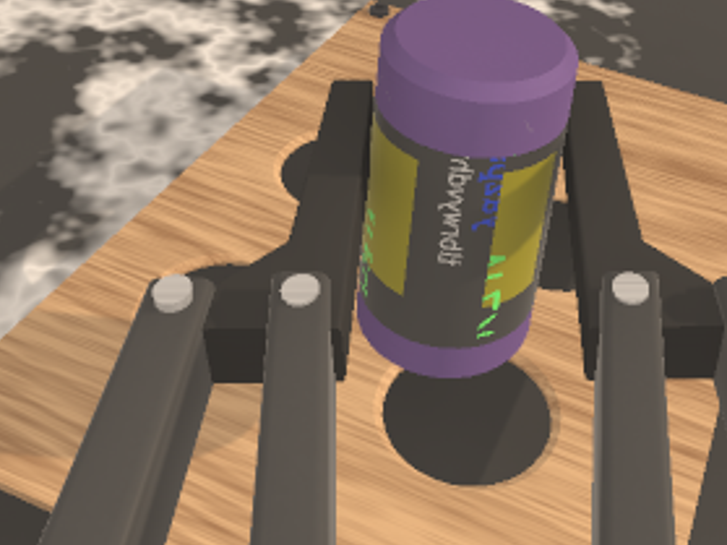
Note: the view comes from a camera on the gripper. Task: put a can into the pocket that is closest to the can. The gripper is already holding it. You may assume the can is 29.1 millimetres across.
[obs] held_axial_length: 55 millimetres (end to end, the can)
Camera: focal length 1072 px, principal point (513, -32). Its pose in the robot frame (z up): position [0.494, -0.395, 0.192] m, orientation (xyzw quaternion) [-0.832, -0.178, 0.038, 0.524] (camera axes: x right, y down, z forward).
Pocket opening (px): (468, 408)
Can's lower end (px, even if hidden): (442, 317)
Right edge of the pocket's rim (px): (552, 419)
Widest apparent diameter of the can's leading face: 149 px
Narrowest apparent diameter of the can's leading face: 110 px
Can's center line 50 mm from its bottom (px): (477, 66)
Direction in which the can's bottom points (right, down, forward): [-0.13, 0.89, 0.45]
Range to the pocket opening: 20.8 cm
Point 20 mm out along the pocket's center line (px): (480, 326)
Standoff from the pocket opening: 0.0229 m
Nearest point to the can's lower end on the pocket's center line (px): (482, 313)
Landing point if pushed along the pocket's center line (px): (430, 413)
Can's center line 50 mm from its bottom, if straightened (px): (474, 66)

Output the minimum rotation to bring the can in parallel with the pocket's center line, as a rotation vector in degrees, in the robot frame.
[0, 0, 0]

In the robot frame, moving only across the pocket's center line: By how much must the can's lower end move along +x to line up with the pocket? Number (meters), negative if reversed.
0.0056

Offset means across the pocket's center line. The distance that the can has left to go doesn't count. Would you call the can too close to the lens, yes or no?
Yes

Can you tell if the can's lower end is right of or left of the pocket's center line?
Left

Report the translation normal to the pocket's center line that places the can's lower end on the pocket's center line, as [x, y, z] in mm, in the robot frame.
[5.6, 3.9, 0.0]
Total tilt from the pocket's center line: 0°
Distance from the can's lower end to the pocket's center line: 0.0069 m
